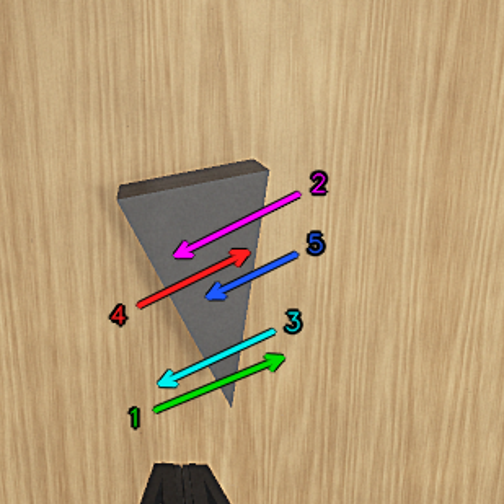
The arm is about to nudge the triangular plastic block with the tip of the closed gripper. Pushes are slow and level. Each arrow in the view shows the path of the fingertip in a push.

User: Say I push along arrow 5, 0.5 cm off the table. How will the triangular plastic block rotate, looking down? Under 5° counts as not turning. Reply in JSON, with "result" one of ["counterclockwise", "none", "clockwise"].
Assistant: {"result": "clockwise"}
